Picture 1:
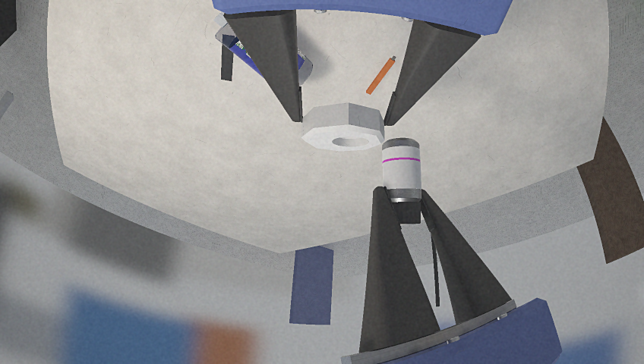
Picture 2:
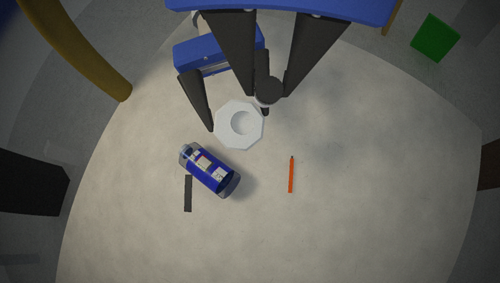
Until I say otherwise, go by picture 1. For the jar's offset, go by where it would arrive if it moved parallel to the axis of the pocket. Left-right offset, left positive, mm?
-31.3 mm

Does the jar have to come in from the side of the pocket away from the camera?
No
